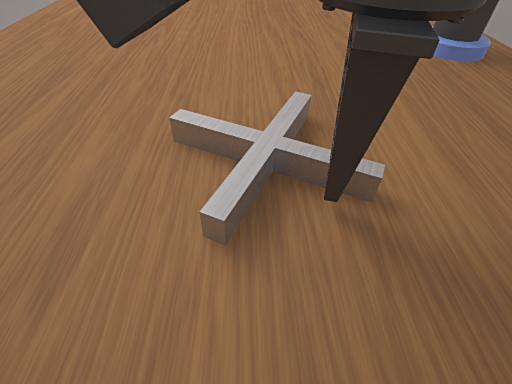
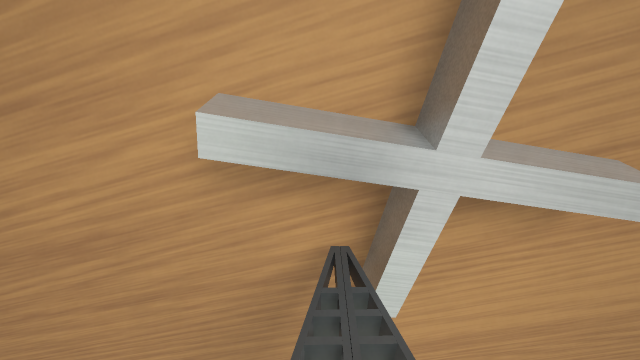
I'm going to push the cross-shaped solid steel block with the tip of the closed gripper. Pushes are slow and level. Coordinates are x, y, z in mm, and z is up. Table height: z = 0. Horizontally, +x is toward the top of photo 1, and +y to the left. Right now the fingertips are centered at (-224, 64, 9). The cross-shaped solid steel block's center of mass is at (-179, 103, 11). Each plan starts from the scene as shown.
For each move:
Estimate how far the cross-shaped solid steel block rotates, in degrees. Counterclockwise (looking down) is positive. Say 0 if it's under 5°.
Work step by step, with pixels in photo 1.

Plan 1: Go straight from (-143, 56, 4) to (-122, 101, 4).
Center of mass: (268, 151)
Path: (321, 134) to (268, 119)
Looking along the push, its line passes 53 mm right of the center of mass.
Pushing on the right turns it counterclockwise.
Answer: 22

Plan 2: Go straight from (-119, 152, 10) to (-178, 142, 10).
Center of mass: (268, 151)
Path: (210, 110) to (215, 150)
Looking along the push, its line passes 38 mm right of the center of mass.
Pushing on the right turns it counterclockwise.
Answer: 20

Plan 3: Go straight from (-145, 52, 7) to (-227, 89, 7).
Center of mass: (268, 151)
Path: (327, 132) to (291, 202)
Looking along the push, its line passes 32 mm left of the center of mass.
Pushing on the left turns it clockwise.
Answer: -35
